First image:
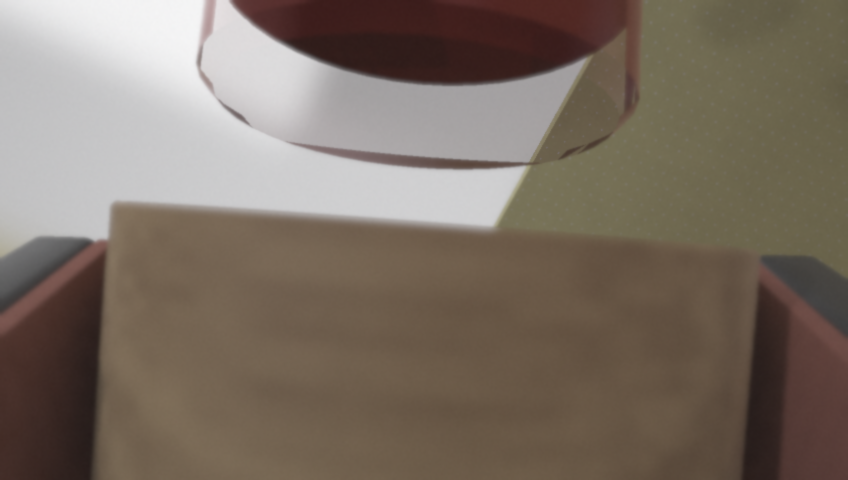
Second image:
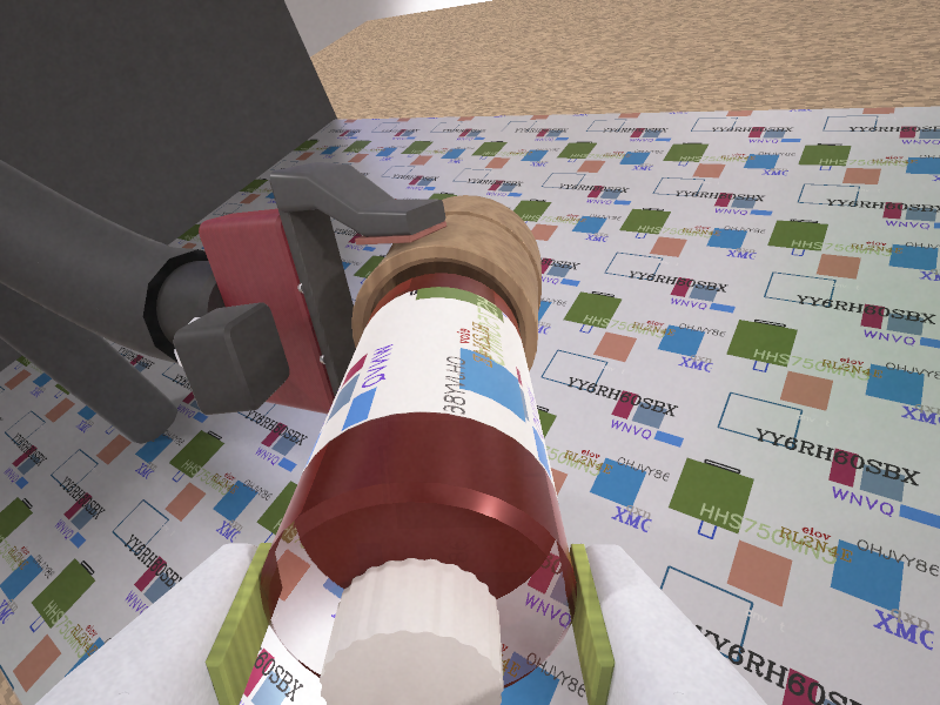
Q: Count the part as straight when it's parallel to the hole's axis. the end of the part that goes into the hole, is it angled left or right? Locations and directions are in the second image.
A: left
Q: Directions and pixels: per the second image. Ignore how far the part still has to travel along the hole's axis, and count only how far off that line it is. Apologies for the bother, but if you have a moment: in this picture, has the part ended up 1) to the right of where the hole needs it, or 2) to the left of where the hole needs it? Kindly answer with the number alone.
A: 1
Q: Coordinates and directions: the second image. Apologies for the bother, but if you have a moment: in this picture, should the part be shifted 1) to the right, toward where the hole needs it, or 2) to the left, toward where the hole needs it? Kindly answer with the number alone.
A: 2
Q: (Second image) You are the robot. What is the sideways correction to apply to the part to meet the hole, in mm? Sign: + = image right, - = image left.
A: -1 mm
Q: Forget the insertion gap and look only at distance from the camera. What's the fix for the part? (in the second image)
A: Move it away from the camera.
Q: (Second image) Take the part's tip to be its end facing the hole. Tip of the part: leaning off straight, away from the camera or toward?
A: Away
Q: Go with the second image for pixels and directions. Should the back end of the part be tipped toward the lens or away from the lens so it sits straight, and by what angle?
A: Away from the lens, 4°
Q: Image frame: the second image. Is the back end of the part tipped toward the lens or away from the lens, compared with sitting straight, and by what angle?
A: Toward the lens, 4°
